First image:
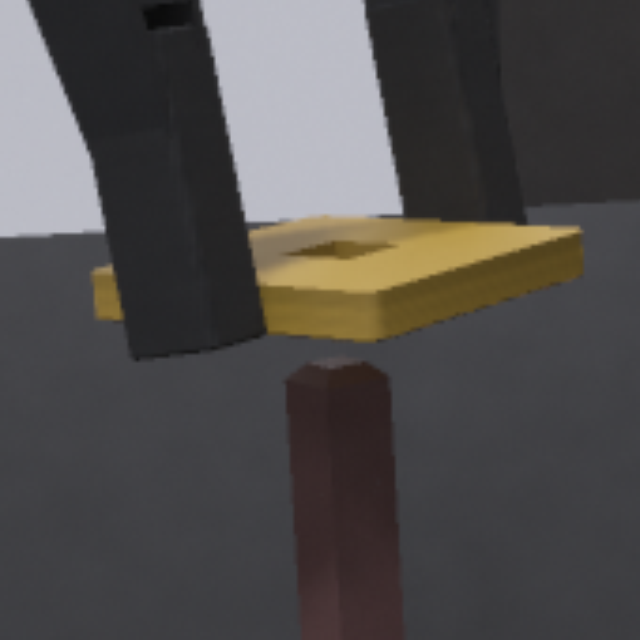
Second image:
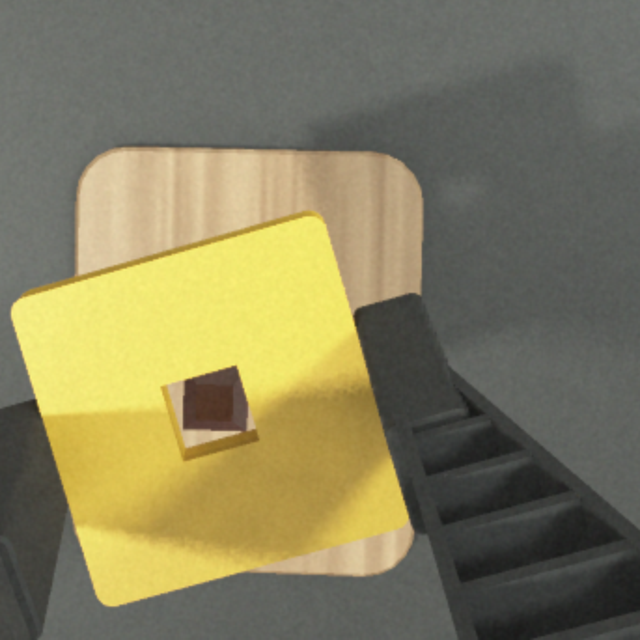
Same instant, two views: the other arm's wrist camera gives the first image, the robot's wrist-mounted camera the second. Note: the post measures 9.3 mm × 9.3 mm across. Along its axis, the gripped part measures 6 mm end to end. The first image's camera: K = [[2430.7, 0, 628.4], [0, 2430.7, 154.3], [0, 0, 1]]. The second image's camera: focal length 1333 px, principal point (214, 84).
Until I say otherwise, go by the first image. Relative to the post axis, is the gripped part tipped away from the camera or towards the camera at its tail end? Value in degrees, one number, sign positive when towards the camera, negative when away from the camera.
0
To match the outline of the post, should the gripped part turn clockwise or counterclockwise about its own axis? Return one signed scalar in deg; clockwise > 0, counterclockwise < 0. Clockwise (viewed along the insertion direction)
17
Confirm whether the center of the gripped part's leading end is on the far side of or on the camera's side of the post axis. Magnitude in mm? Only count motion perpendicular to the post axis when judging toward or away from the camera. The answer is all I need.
2 mm to the camera's side
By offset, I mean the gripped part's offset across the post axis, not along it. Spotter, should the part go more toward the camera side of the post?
No
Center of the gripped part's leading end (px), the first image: (344, 296)
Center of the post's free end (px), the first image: (336, 362)
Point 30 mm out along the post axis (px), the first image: (321, 119)
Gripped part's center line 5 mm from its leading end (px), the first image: (342, 255)
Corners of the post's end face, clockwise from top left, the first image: (306, 362), (342, 355), (366, 361), (330, 368)
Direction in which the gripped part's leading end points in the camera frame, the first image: [0.05, 0.99, 0.13]
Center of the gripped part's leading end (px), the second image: (211, 400)
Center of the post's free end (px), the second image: (214, 402)
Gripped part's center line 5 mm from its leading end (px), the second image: (210, 411)
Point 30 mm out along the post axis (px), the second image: (202, 473)
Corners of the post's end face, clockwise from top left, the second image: (196, 384), (233, 385), (232, 421), (195, 420)
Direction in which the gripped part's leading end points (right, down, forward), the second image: [0.04, -0.05, 1.00]
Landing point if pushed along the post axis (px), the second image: (214, 384)
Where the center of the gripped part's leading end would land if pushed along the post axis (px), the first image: (349, 365)
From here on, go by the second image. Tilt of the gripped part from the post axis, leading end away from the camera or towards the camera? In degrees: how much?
0°
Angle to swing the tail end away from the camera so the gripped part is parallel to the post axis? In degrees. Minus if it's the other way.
0
